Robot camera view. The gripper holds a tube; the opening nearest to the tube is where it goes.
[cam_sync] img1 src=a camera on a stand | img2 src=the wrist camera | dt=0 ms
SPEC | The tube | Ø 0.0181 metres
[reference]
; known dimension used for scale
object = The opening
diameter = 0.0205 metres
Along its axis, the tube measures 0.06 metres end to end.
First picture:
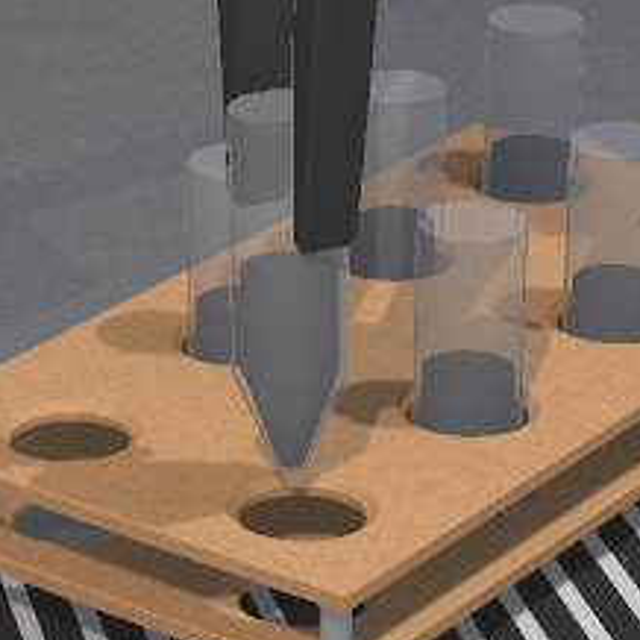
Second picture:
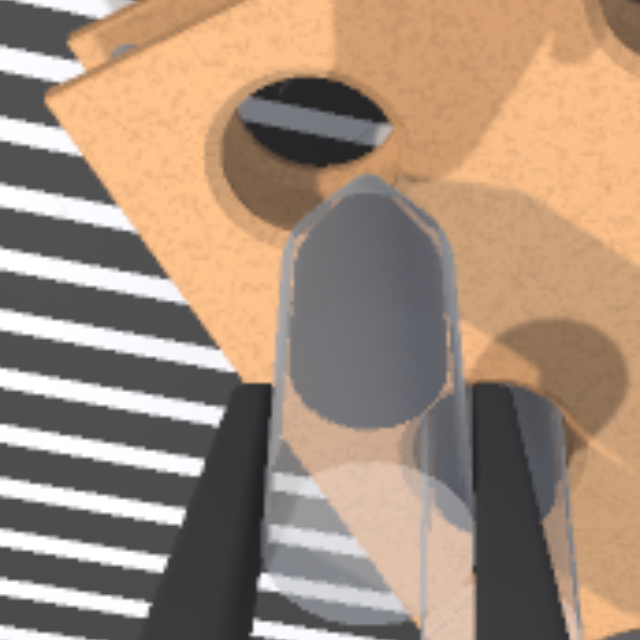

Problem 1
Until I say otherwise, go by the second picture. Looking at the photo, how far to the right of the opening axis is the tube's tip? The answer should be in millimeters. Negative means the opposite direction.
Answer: 7

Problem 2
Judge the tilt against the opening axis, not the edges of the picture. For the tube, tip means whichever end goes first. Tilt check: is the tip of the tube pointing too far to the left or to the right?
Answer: left
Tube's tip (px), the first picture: [291, 467]
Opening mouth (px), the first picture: [302, 506]
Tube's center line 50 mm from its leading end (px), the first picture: [287, 170]
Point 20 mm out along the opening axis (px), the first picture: [303, 391]
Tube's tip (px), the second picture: [367, 191]
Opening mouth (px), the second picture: [310, 164]
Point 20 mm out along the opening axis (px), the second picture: [298, 257]
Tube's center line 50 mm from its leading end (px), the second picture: [369, 470]
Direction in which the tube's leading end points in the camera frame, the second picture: [-0.05, -0.56, 0.83]
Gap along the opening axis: 4 mm
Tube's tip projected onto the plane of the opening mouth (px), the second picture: [368, 175]
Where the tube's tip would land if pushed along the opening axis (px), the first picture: [291, 488]
